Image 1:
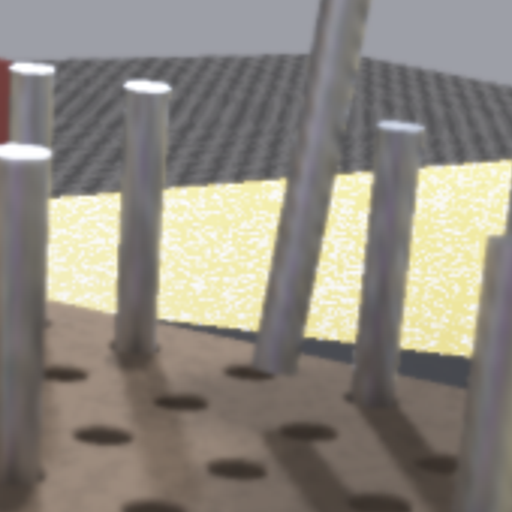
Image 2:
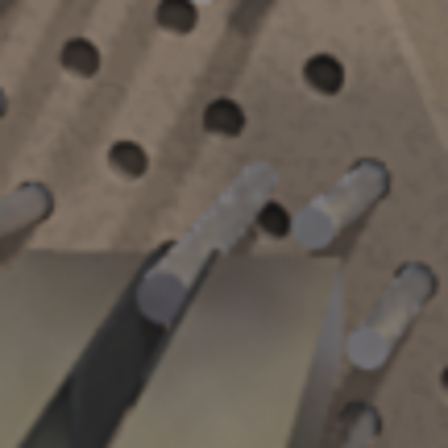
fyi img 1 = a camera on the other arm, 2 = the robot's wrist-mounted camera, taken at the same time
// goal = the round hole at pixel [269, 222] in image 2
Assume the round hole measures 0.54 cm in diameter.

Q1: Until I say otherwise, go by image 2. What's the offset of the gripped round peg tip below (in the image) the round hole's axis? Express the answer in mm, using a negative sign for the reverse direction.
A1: -6
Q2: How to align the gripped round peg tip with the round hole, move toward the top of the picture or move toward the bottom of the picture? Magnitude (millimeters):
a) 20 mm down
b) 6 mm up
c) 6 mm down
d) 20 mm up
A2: c
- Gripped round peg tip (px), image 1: [274, 369]
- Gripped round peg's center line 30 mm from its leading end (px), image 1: [336, 48]
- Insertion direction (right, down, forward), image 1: [-0.08, 0.91, 0.42]
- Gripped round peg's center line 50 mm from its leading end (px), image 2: [171, 287]
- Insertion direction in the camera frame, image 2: [0.16, -0.19, 0.97]
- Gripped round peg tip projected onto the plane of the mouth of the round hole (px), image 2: [269, 173]
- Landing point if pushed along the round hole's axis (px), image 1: [270, 413]
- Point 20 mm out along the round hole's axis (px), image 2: [218, 260]
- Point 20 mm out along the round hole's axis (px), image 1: [328, 220]
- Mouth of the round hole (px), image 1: [309, 431]
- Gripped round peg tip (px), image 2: [259, 180]
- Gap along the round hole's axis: 4 mm
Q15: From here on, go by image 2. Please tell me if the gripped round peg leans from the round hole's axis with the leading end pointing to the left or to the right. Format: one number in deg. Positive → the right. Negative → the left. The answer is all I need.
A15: -8.1
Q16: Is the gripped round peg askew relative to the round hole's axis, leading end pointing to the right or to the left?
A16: Left
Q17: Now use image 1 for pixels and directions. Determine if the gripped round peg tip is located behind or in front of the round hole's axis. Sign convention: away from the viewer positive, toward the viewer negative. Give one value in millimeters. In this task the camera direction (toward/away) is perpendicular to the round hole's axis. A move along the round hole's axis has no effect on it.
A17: +5
